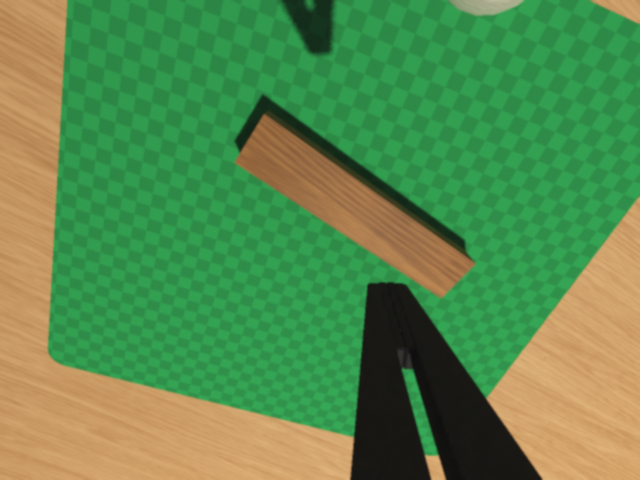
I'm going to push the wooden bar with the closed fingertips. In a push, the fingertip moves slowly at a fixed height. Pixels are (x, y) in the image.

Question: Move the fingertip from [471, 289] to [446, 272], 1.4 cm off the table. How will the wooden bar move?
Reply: It slides along with almost no turn.
